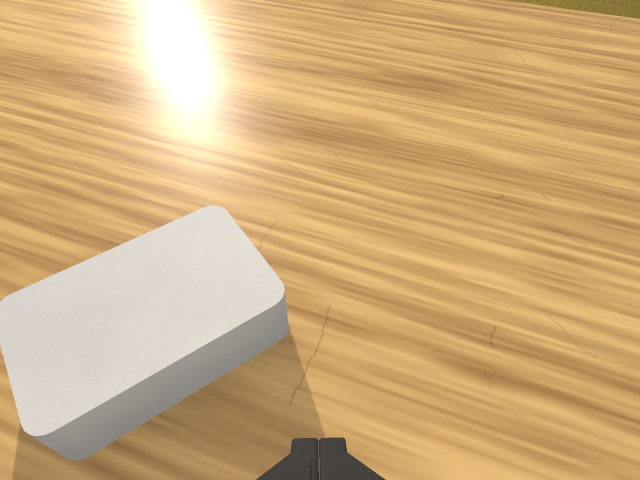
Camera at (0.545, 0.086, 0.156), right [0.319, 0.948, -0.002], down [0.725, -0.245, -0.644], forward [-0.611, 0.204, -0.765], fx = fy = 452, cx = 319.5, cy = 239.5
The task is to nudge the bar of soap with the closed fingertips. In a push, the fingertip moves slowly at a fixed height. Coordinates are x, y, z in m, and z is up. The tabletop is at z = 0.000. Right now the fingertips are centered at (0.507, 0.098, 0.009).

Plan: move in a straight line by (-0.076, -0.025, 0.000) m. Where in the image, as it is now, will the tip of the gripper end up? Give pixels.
(199, 277)

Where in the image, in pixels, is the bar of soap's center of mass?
(152, 318)

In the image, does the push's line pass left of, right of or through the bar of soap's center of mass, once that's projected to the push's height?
Right of it

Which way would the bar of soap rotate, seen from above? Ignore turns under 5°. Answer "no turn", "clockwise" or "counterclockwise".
counterclockwise

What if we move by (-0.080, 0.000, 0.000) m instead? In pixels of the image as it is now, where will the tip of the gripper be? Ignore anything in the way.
(257, 253)
